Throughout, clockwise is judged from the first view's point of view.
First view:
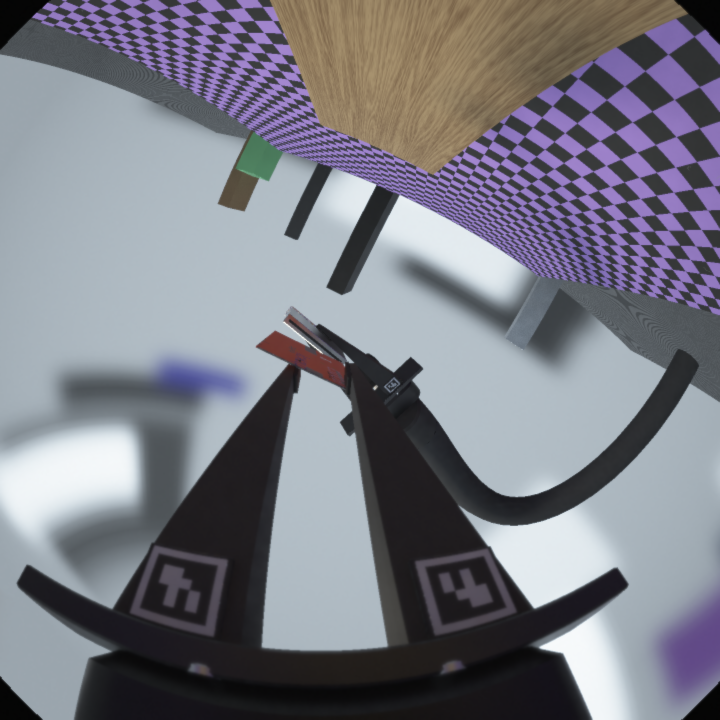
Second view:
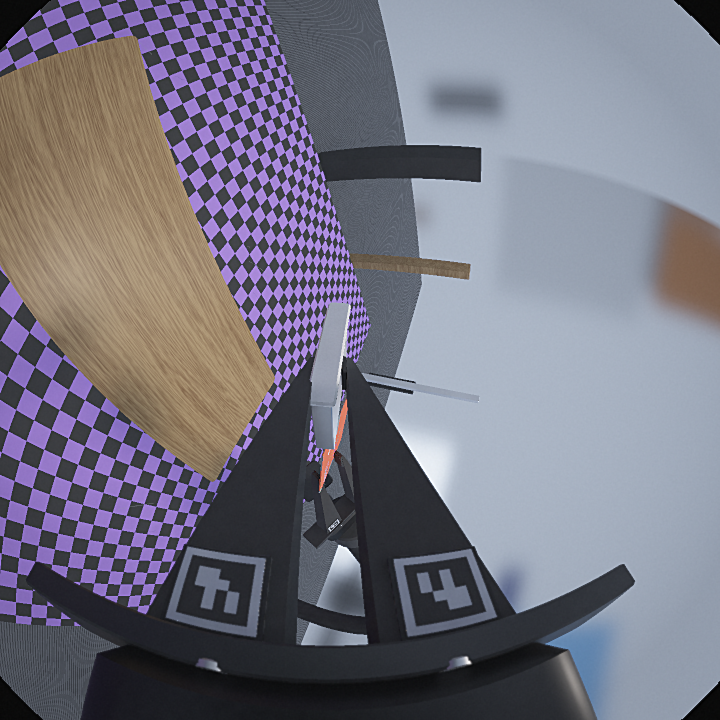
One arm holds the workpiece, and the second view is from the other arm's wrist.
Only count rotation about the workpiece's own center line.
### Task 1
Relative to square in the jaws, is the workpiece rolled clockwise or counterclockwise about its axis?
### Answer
Clockwise
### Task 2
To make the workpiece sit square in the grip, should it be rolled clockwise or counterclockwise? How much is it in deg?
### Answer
24° counterclockwise
